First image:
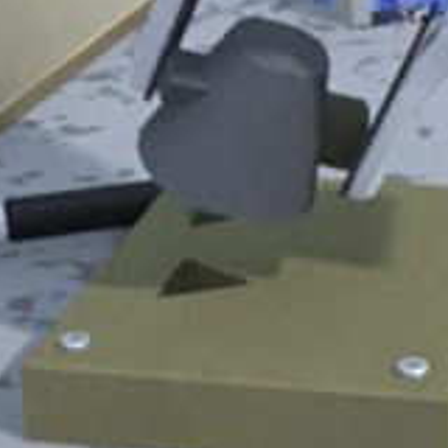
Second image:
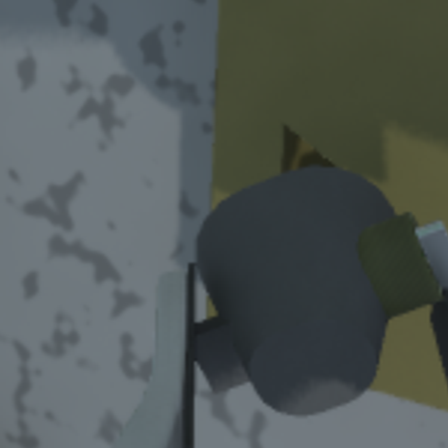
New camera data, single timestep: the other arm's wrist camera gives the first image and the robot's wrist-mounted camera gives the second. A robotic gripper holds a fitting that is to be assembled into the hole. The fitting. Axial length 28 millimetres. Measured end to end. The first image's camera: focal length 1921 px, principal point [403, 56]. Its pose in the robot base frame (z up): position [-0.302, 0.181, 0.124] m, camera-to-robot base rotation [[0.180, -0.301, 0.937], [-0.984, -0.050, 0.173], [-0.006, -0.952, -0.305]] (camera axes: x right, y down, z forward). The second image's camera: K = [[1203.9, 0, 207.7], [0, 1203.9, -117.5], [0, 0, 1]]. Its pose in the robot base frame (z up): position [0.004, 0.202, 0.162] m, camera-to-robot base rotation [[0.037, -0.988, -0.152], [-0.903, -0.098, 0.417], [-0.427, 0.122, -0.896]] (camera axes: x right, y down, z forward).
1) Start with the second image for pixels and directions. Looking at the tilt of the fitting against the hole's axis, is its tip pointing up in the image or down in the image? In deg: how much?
10.5 degrees up
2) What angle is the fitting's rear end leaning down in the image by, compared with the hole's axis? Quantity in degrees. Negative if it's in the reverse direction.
10.5
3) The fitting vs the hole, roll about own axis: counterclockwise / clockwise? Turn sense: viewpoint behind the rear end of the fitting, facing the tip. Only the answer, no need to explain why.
Counterclockwise
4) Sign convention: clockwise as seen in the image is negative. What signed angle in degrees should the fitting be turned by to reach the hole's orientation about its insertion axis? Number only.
-24.2
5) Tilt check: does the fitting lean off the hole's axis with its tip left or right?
Left
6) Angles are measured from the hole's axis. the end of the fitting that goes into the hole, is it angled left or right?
left
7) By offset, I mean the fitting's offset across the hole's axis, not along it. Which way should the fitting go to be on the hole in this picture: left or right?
left
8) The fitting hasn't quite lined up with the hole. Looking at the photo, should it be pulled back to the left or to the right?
It should be pulled back to the left.
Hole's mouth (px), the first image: [197, 278]
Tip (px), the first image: [209, 205]
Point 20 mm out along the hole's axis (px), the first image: [191, 146]
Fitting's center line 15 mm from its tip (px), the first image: [246, 123]
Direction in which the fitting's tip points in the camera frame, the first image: [-0.39, 0.78, 0.50]
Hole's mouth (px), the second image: [309, 180]
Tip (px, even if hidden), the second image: [294, 216]
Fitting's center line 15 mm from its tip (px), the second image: [303, 289]
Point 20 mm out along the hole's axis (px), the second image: [253, 235]
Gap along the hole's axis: 11.4 mm
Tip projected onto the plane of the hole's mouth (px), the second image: [324, 185]
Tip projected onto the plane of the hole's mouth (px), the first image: [212, 280]
